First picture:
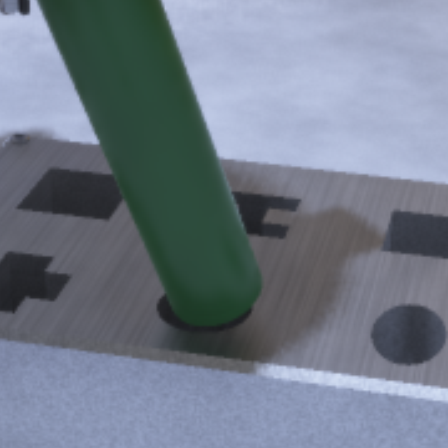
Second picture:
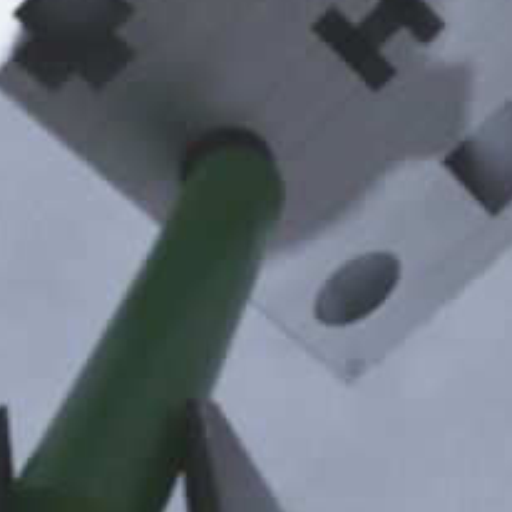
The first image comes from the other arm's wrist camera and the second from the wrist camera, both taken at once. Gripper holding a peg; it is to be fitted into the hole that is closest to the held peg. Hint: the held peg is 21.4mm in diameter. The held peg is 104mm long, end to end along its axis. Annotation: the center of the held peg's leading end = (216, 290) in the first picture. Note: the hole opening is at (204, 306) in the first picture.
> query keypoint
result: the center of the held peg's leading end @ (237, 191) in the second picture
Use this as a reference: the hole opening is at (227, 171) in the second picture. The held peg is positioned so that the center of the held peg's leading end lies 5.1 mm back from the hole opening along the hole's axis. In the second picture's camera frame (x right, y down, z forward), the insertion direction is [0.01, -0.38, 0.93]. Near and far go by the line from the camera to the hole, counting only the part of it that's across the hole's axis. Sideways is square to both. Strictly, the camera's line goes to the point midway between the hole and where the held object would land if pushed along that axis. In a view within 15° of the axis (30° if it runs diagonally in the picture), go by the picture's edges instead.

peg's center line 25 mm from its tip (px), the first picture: (184, 210)
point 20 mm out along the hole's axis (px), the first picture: (204, 229)
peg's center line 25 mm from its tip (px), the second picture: (210, 249)
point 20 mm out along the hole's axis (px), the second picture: (240, 211)
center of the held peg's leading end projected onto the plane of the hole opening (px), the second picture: (234, 181)
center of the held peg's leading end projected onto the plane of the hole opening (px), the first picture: (216, 309)
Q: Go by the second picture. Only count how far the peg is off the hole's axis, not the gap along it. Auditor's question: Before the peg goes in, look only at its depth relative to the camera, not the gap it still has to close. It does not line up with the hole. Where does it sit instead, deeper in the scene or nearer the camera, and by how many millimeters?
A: Deeper in the scene, 3 mm
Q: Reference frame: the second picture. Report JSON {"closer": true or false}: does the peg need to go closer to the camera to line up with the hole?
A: {"closer": true}
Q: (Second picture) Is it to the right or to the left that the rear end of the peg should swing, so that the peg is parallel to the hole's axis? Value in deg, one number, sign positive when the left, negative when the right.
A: -21
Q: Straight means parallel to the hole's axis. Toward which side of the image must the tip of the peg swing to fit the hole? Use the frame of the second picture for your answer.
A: Left
